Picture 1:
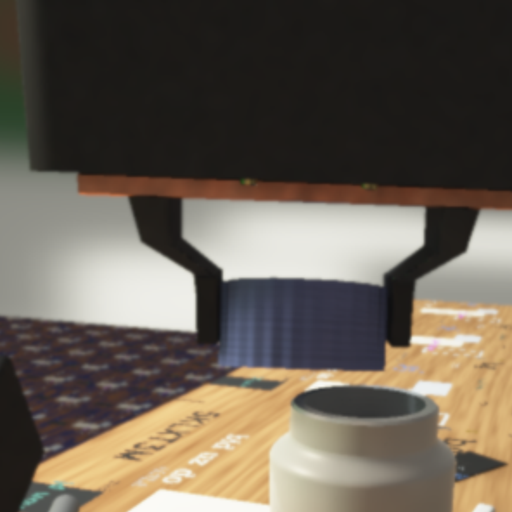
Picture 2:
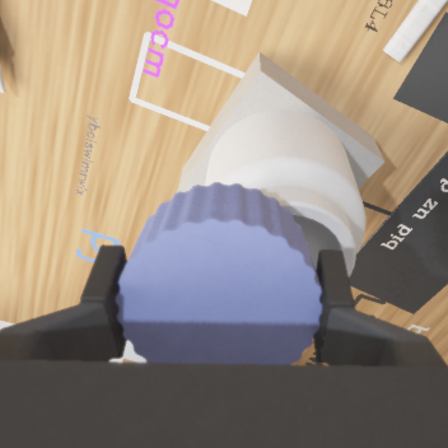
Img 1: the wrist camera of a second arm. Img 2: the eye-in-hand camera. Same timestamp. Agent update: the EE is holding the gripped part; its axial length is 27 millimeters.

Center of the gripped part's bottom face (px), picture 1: [302, 367]
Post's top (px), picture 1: [364, 401]
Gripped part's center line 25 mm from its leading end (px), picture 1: [304, 291]
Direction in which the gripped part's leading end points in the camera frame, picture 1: [-0.03, 1.00, 0.05]
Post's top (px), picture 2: [284, 263]
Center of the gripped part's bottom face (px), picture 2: [223, 264]
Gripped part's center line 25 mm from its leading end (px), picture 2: [220, 310]
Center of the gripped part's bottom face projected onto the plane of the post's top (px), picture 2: [224, 246]
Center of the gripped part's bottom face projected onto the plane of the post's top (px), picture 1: [302, 395]
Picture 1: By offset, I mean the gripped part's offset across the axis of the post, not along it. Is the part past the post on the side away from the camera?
Yes
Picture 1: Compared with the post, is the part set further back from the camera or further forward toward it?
Further back
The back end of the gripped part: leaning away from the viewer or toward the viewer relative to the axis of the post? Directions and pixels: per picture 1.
Away
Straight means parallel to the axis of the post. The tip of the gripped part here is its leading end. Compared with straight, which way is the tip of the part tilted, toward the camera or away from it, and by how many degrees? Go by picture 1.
Toward the camera, 11°
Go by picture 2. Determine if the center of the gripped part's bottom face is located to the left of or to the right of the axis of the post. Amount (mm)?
Left, 20.0 mm
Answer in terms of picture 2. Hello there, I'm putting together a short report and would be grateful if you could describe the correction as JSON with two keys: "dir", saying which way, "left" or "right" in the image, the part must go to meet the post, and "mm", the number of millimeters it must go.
{"dir": "right", "mm": 20.0}
